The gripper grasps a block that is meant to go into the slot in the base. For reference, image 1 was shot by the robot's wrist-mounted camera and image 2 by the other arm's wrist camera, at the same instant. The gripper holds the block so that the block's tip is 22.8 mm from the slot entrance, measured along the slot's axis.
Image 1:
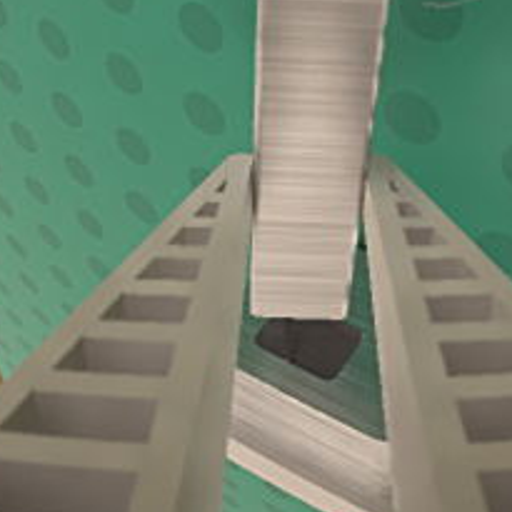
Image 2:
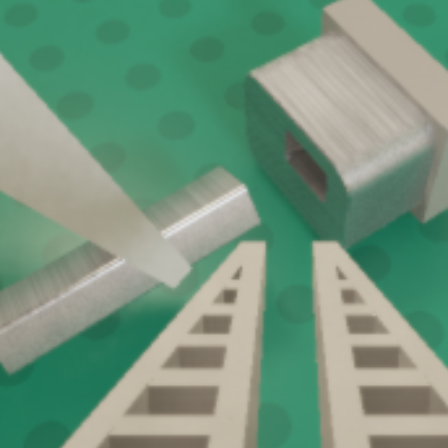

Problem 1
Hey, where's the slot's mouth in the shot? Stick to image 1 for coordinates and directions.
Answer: [308, 337]
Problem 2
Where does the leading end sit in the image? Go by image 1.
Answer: [299, 291]
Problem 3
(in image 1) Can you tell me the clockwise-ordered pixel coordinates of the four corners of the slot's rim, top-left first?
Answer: [288, 294], [367, 332], [331, 384], [249, 342]
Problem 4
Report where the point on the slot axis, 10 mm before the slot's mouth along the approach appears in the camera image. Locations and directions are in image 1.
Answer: [308, 312]
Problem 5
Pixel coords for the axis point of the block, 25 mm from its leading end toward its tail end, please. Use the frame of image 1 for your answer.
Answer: [306, 202]
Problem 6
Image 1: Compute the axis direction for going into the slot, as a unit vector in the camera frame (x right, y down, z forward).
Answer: [0.00, 0.79, 0.61]
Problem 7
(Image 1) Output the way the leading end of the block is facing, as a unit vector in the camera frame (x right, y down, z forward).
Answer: [-0.06, 0.82, 0.57]
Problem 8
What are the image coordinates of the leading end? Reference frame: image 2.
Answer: [240, 194]
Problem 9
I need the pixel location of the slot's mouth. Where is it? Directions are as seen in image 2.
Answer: [305, 166]
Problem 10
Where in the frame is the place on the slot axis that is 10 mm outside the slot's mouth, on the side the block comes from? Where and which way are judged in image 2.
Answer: [277, 182]
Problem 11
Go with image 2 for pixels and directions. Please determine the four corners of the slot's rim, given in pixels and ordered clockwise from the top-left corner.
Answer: [285, 127], [327, 175], [324, 205], [284, 158]
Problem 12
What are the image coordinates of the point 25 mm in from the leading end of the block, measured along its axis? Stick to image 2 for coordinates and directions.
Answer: [163, 239]
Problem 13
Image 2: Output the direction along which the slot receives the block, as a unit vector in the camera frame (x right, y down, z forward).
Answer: [0.82, -0.46, 0.34]
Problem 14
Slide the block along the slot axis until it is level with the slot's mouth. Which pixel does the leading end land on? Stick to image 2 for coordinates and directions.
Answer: [305, 157]
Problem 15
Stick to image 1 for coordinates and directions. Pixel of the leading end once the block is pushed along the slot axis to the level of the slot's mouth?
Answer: [300, 351]
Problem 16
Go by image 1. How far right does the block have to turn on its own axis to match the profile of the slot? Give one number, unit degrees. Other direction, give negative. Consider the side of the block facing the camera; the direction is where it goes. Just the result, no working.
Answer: -31.4
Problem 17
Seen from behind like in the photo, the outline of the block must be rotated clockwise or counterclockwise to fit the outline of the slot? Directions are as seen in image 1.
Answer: clockwise
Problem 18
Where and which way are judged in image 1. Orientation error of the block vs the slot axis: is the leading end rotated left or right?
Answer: left
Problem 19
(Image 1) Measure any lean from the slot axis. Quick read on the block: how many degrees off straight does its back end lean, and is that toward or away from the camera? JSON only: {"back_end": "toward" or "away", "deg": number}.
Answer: {"back_end": "away", "deg": 2.9}
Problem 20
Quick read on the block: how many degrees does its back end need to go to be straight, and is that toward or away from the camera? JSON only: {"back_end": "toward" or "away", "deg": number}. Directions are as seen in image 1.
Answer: {"back_end": "toward", "deg": 2.9}
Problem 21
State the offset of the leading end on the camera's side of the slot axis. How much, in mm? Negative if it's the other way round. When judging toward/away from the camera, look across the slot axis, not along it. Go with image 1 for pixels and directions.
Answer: 3.8
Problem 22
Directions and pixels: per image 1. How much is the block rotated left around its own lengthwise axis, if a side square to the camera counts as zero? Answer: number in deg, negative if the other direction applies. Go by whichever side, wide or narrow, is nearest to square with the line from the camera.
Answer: -3.2
